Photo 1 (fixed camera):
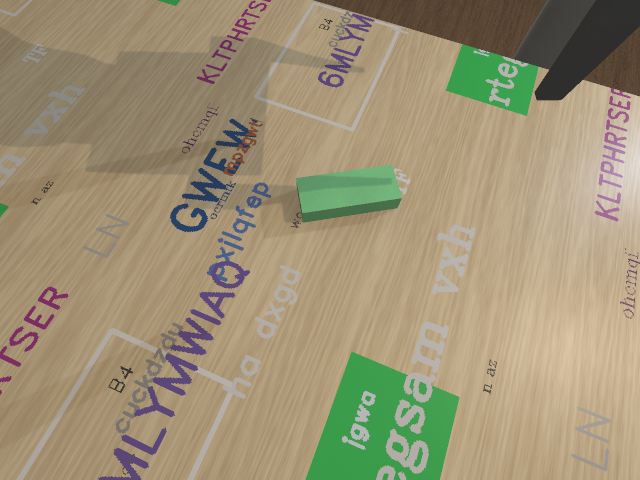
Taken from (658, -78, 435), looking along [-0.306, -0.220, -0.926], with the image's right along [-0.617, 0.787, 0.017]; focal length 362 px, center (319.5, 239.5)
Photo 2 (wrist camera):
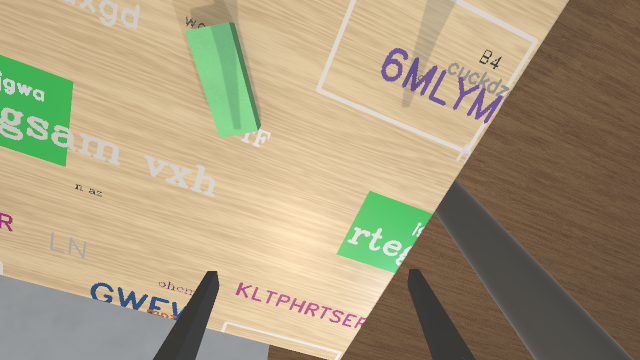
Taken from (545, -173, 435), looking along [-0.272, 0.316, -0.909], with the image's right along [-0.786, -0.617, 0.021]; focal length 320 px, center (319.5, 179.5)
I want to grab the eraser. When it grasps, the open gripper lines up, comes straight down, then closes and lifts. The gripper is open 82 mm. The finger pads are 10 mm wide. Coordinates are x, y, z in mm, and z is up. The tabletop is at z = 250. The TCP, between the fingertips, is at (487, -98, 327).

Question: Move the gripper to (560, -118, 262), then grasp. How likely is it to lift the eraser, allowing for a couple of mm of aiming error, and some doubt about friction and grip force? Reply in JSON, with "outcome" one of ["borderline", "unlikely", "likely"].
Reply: {"outcome": "borderline"}

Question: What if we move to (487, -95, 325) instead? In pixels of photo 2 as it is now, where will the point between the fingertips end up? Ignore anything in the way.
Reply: (309, 278)

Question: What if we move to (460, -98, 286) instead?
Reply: (350, 249)

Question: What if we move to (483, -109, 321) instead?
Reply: (335, 257)

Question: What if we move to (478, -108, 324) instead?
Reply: (342, 267)
